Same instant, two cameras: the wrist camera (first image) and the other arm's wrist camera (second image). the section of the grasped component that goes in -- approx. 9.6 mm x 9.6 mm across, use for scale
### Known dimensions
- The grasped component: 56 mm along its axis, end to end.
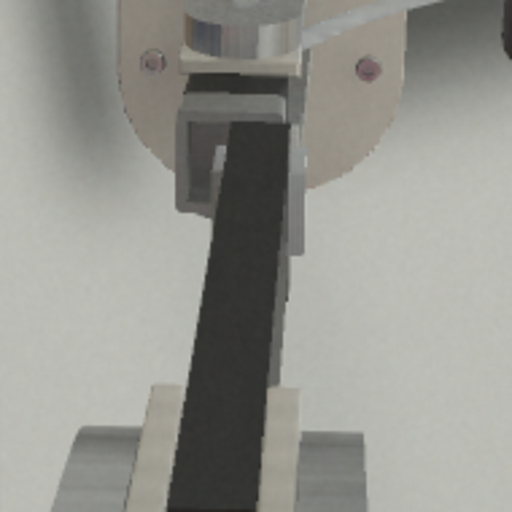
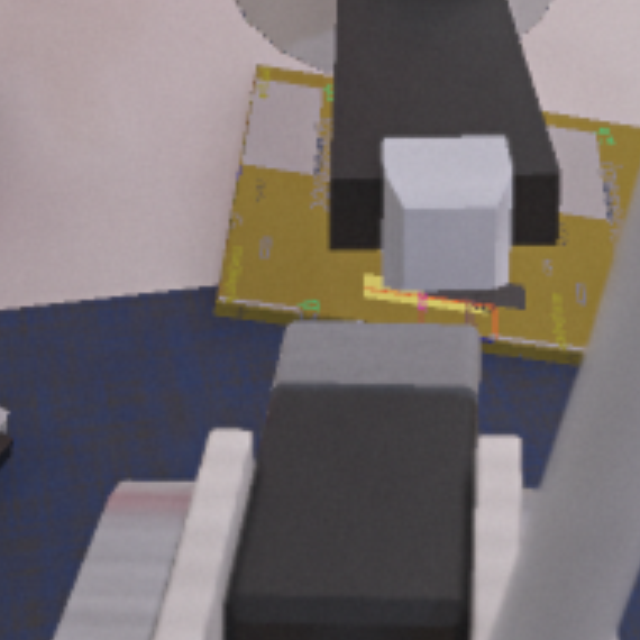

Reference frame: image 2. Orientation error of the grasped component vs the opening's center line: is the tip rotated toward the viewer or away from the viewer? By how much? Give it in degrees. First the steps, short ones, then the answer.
Tip at [450, 249]
30 mm back along its center line: [427, 73]
If it were straight, that would be at [461, 69]
The difference has a component of 6.0 px away from the viewer
At about 9.86 px/mm, that's 6.0 / 9.86 = 0.6 mm
Its rear end leans asin(0.6 / 30) = 1° that way, so its tip points toward the viewer
=> toward, 1°
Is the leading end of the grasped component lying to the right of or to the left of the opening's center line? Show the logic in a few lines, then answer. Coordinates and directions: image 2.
Tip at [450, 249], opening at [382, 406]
Gap along the axis ≈ 11.9 mm
Pushed straight in, it lands at [443, 350]
Its miss has a component of 56.0 px to the right
Scale that way ≈ 15.03 px/mm
Offset = 56.0 / 15.03 = 3.7 mm
=> right
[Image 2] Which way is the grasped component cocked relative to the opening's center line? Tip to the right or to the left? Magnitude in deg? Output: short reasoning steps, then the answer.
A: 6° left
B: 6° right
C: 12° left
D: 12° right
Tip at [450, 249]
30 mm back along its center line: [427, 73]
If it were straight, that would be at [461, 69]
The difference has a component of 33.3 px to the left
At about 10.78 px/mm, that's 33.3 / 10.78 = 3.1 mm
Its rear end leans asin(3.1 / 30) = 6° that way, so its tip points to the right
=> B
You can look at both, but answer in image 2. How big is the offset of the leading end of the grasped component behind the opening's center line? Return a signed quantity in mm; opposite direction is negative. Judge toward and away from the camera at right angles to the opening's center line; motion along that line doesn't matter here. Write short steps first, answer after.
Image 2: tip at [450, 249], opening at [382, 406]
Image 1: tip at [263, 173], opening at [229, 163]
Let g be the gap along the axis, d the offset away from image 2's camera, and s the offset to the right in image 2
s ≈ 3.7 mm
In image 2 it looks 11.1 mm out along the axis: 0.61 g - 0.79 d + 0.02 s = 11.1
In image 1 it looks 3.8 mm across the axis (right is positive): -0.98 d - 0.21 s = 3.8
Solving: g = 12.0 mm, d = -4.7 mm
=> -4.7
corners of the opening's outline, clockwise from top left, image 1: [187, 121], [272, 123], [270, 204], [185, 202]
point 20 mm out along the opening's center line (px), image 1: [215, 241]
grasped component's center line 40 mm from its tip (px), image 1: [232, 435]
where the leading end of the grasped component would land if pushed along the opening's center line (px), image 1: [267, 132]
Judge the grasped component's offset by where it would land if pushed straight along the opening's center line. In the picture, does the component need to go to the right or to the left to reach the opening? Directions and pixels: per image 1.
It needs to go to the left.
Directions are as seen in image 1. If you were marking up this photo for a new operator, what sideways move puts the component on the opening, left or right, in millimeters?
Left, 4.0 mm
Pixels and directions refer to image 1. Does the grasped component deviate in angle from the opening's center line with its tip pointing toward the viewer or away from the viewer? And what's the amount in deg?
toward, 6°
